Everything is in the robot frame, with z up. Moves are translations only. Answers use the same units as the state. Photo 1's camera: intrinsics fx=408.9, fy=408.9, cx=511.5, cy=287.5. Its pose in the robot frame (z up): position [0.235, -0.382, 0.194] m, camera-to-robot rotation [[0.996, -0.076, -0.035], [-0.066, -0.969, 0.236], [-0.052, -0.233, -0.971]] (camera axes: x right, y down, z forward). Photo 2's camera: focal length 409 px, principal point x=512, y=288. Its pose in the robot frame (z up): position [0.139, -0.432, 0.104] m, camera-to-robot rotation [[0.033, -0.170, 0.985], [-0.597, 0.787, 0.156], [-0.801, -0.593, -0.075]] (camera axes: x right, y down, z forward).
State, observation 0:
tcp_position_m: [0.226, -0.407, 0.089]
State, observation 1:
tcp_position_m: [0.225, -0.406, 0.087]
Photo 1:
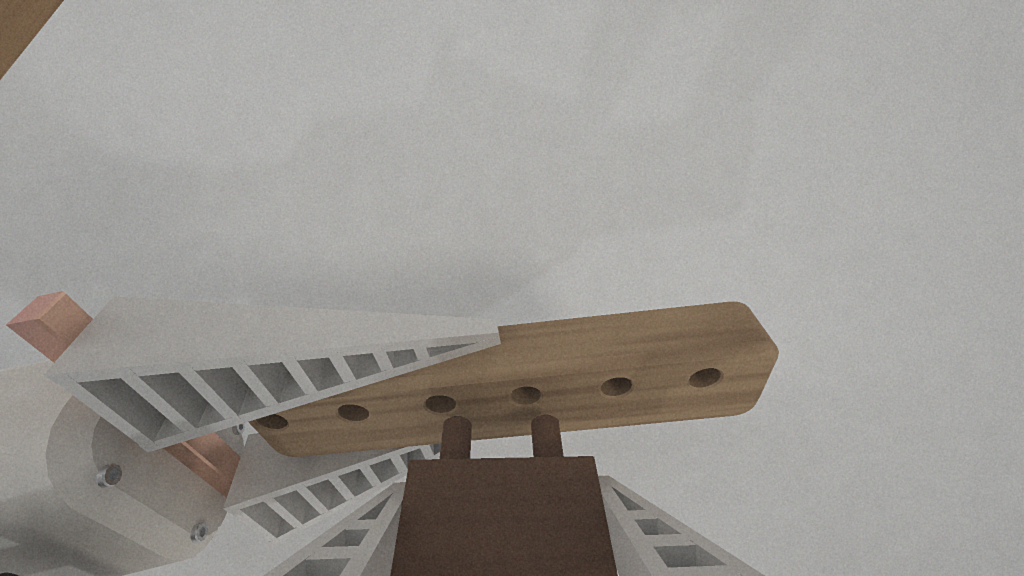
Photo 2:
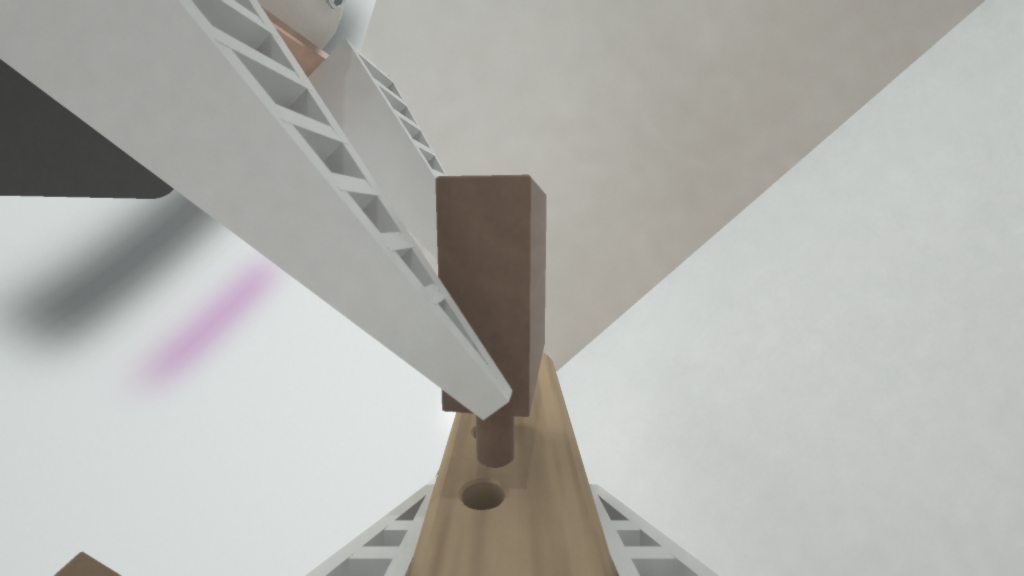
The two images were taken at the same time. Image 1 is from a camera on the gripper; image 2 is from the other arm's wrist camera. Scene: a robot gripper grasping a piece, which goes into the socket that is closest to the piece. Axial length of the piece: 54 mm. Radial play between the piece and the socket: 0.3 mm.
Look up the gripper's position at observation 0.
[0.226, -0.407, 0.089]
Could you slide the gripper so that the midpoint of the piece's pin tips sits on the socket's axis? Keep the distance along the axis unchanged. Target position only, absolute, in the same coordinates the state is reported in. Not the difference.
[0.220, -0.404, 0.090]
